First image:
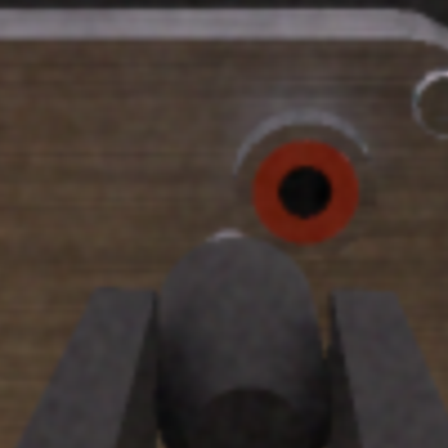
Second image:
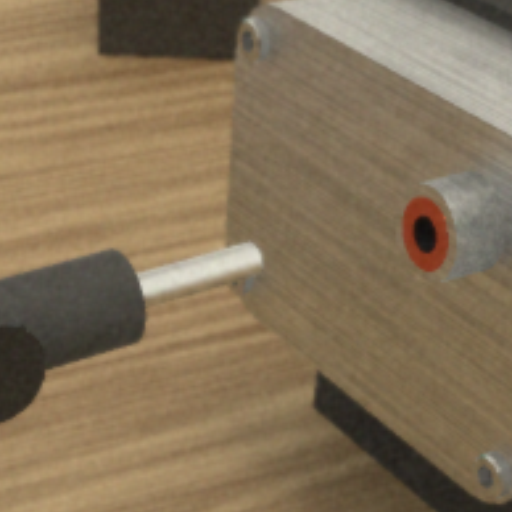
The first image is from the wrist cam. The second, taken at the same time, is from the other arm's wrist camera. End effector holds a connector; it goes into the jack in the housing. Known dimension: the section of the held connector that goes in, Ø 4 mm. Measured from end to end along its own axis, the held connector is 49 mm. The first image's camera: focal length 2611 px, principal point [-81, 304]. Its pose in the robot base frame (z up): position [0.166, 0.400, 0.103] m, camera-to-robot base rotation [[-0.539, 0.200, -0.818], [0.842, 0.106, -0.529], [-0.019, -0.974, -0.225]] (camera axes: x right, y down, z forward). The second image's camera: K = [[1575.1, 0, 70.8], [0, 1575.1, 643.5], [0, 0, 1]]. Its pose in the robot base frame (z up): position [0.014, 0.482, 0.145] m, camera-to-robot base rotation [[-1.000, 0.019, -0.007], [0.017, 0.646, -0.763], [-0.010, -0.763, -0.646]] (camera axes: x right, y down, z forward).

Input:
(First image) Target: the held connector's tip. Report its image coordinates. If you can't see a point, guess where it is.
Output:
[229, 254]
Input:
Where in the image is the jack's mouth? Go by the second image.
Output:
[425, 234]
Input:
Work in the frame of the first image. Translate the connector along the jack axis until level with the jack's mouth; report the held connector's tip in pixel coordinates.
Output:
[230, 206]
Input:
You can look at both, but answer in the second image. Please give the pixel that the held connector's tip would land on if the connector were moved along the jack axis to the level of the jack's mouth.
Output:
[392, 223]
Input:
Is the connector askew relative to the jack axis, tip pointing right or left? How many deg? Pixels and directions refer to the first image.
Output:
Left, 1 degree
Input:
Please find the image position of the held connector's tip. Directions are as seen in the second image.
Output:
[256, 257]
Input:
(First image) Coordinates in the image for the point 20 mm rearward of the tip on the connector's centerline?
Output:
[236, 319]
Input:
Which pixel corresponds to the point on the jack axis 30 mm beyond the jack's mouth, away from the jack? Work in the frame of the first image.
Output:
[315, 269]
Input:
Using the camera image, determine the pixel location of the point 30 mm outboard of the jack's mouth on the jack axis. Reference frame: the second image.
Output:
[203, 291]
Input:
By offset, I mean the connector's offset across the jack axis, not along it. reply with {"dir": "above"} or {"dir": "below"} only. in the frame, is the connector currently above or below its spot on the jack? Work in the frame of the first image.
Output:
{"dir": "below"}
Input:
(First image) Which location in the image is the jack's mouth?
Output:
[305, 192]
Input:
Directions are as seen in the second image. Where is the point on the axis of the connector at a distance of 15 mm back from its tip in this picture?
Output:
[144, 290]
